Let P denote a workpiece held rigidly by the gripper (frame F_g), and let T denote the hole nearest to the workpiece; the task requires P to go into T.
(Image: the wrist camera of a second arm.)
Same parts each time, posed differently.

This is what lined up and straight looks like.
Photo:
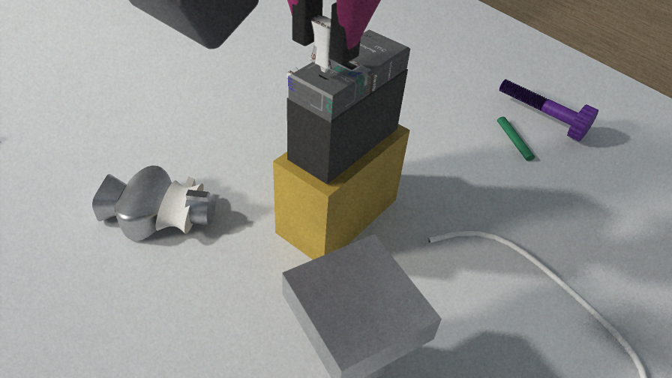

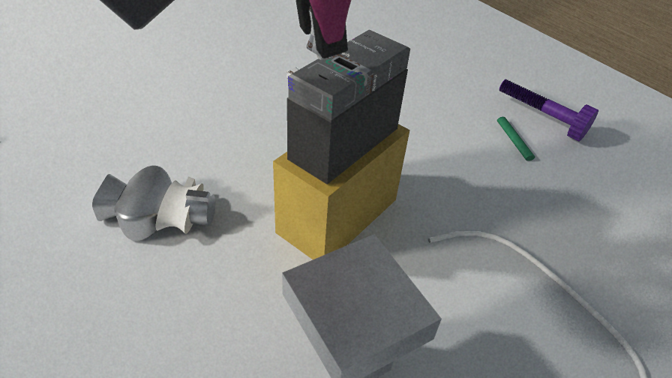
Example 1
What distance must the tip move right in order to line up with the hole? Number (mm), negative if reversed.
2
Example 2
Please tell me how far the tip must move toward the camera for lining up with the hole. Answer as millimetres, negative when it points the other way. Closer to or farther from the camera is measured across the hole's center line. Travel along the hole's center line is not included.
2
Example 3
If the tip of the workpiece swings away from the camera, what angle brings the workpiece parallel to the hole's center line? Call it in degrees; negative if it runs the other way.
-9
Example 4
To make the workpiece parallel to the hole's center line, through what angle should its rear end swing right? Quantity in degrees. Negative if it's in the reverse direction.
-3
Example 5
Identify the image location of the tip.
(319, 58)
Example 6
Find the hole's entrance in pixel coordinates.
(323, 77)
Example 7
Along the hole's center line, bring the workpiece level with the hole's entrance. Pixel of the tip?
(318, 74)

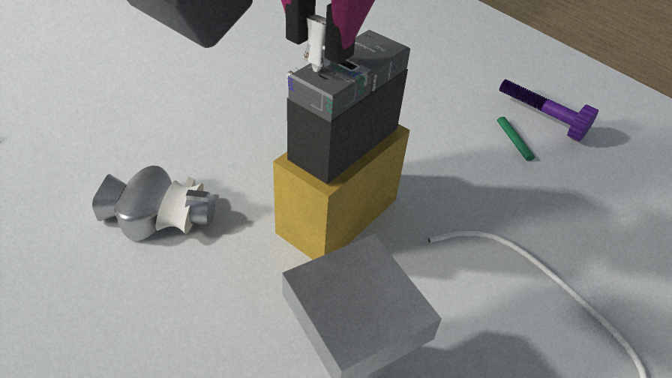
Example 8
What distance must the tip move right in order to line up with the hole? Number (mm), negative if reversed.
4
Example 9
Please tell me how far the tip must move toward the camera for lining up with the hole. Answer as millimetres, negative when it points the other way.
4
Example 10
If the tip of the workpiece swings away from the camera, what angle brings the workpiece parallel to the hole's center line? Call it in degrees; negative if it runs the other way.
8
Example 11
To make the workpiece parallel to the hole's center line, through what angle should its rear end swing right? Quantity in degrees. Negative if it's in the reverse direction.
-4
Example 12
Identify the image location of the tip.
(315, 71)
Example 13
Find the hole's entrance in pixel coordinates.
(323, 77)
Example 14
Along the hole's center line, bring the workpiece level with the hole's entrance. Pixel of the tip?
(315, 72)

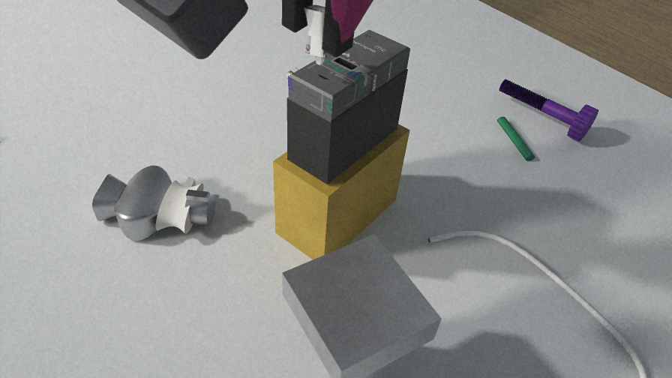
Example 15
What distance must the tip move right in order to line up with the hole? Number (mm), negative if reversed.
2
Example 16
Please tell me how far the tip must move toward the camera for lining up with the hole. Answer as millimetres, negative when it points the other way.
-3
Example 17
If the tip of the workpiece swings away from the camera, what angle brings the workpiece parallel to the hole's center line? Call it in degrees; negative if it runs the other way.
11
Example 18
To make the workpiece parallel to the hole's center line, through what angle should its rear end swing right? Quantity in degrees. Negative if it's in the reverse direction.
3
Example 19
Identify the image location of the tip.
(318, 64)
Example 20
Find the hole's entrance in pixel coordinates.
(323, 77)
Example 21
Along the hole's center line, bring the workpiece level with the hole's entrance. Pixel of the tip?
(318, 80)

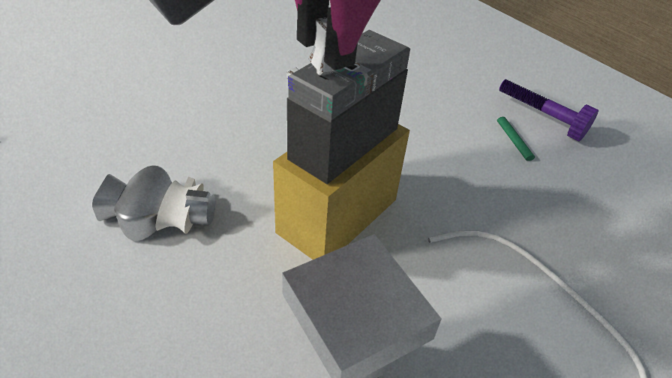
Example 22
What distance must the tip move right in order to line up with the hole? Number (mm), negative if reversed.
3
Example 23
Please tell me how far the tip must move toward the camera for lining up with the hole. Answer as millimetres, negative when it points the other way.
0
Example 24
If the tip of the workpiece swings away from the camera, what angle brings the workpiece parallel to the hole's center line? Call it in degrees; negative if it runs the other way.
1
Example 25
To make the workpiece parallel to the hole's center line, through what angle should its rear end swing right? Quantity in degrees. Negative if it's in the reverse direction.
-8
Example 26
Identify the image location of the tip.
(318, 73)
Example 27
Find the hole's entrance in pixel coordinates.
(323, 77)
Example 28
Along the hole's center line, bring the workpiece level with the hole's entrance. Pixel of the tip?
(318, 76)

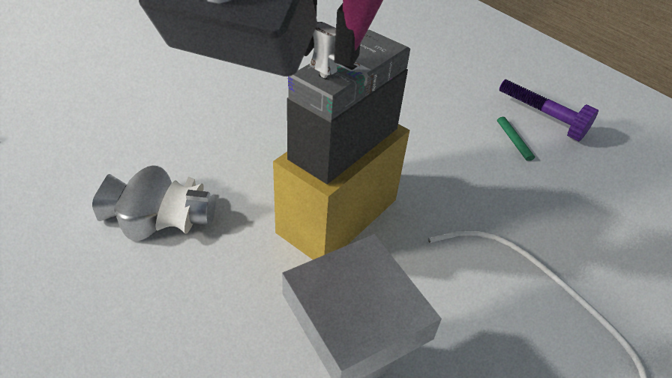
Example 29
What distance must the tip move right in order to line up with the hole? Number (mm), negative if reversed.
0
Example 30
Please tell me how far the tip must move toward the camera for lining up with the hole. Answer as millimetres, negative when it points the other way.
0
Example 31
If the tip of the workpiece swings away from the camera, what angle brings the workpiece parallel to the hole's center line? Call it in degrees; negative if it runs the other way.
0
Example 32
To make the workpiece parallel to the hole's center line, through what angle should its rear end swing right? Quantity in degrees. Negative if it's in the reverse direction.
0
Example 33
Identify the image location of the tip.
(322, 77)
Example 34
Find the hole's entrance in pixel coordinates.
(323, 77)
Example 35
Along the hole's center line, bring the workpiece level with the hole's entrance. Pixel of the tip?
(322, 77)

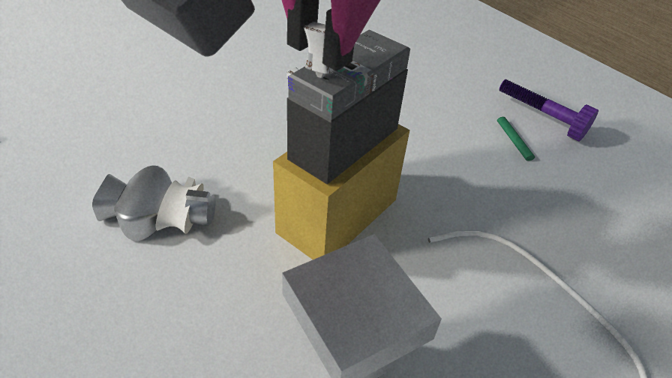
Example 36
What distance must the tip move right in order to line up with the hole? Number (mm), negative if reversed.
2
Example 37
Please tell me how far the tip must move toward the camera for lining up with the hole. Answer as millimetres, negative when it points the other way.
-2
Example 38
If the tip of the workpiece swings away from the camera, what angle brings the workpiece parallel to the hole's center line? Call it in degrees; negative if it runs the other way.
1
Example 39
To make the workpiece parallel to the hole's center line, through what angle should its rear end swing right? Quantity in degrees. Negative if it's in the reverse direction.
3
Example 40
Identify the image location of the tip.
(319, 77)
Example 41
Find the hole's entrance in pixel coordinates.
(323, 77)
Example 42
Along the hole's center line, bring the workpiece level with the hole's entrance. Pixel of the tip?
(319, 79)
